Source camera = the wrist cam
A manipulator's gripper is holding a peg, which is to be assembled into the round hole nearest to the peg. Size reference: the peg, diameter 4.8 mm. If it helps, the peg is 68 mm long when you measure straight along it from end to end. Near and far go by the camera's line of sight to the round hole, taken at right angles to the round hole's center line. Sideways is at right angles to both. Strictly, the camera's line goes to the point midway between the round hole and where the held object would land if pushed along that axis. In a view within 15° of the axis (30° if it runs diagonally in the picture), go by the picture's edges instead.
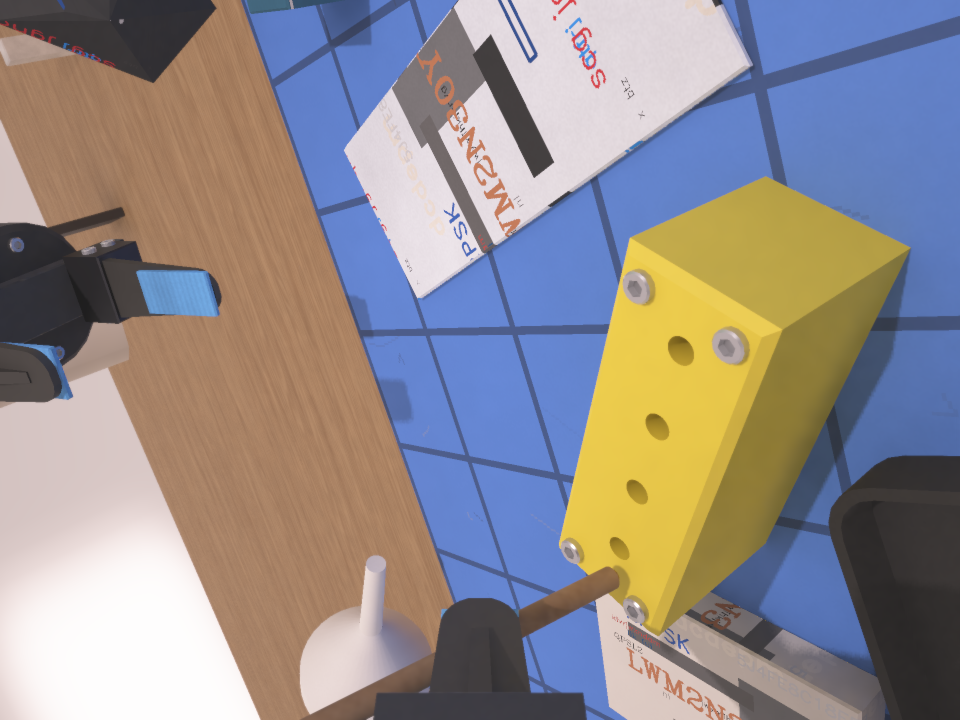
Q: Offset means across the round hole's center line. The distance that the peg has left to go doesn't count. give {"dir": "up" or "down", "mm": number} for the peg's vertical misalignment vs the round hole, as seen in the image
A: {"dir": "down", "mm": 3.6}
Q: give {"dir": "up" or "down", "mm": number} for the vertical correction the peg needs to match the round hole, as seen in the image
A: {"dir": "up", "mm": 3.6}
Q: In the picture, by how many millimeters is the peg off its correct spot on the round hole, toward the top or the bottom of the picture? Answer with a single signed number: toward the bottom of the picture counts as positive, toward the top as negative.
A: +3.6 mm
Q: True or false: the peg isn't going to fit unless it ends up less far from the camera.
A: True
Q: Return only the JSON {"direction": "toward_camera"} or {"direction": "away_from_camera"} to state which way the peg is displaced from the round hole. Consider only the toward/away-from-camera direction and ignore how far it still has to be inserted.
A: {"direction": "away_from_camera"}
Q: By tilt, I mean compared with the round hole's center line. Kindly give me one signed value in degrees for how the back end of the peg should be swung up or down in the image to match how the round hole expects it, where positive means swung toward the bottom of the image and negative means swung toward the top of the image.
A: +9°
